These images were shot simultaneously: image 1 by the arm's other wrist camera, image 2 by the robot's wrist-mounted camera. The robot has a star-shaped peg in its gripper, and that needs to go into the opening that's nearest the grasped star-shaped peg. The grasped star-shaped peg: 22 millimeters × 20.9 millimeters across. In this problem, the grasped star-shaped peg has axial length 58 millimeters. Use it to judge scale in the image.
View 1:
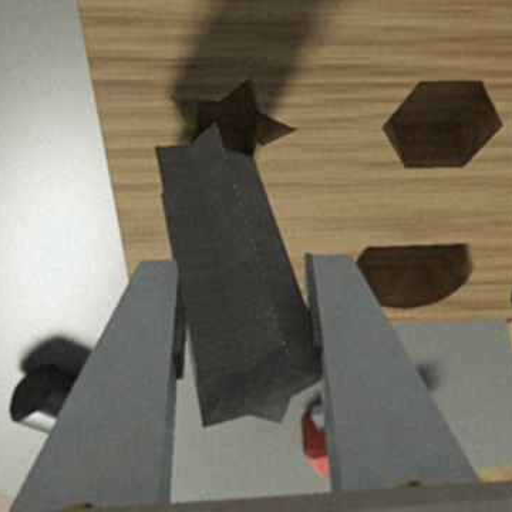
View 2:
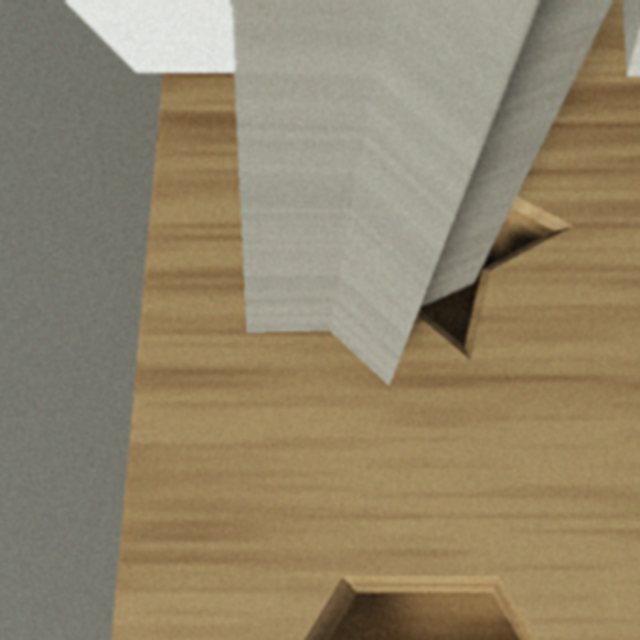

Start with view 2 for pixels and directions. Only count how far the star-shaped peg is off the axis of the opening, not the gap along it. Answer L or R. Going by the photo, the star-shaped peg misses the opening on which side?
L

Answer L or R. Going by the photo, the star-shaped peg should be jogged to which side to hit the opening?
R

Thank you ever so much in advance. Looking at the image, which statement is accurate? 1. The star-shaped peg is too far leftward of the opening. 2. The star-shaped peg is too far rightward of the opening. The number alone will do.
1

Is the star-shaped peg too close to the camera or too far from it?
Too close

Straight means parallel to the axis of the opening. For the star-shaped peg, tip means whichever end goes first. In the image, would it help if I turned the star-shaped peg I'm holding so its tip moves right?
Yes
